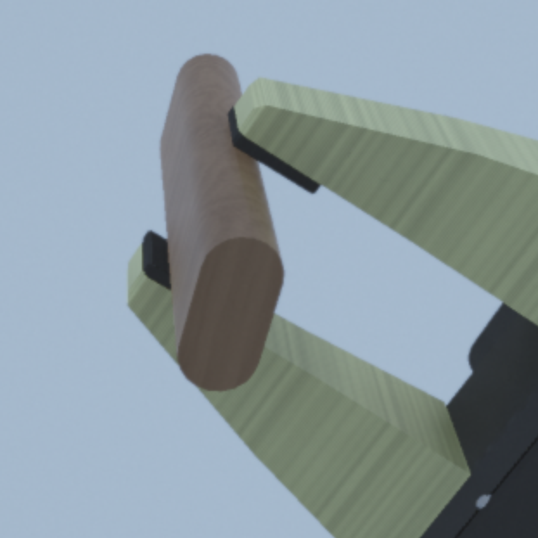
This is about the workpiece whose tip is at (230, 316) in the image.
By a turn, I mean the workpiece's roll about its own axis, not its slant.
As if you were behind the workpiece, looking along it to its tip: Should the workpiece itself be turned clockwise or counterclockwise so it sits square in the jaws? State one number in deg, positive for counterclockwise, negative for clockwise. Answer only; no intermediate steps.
18

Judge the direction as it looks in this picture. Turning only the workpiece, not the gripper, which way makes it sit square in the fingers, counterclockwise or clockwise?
Clockwise

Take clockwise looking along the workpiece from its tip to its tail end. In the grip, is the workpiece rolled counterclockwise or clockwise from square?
Counterclockwise
